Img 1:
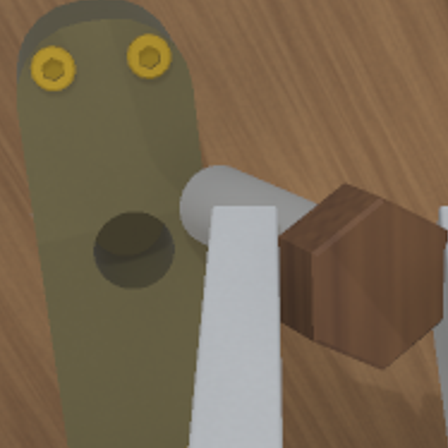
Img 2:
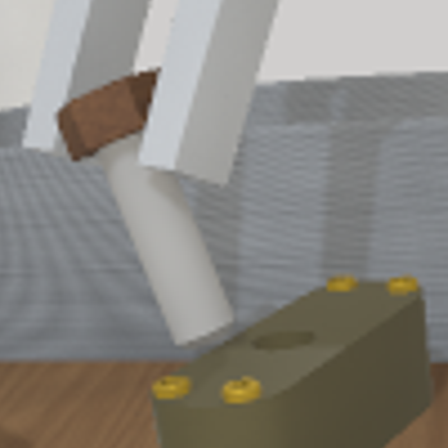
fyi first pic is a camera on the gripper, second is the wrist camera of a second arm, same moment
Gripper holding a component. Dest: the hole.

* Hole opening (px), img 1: (134, 250)
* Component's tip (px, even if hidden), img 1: (211, 202)
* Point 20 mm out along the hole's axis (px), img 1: (145, 295)
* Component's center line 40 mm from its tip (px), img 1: (356, 272)
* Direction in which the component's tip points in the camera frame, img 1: [-0.44, -0.23, 0.87]
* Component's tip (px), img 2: (209, 341)
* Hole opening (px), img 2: (283, 340)
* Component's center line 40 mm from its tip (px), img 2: (120, 123)
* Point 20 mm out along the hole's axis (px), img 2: (270, 225)
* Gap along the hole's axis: 1.3 mm
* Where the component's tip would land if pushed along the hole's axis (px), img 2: (210, 348)
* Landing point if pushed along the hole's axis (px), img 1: (210, 199)
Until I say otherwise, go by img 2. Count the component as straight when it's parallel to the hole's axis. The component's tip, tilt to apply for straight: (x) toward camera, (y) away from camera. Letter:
y
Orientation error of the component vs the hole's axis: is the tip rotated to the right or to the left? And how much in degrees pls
Right, 15 degrees
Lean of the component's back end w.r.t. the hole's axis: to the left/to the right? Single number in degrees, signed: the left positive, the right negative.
+15
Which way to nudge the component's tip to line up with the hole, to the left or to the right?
Right
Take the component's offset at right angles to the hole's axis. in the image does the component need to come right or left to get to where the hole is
right
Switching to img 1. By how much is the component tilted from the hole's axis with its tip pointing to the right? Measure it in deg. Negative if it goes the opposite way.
-17
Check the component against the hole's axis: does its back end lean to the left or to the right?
Right
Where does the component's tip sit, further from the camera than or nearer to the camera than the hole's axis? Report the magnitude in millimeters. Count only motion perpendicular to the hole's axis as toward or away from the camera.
Nearer, 3.3 mm
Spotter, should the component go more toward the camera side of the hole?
No
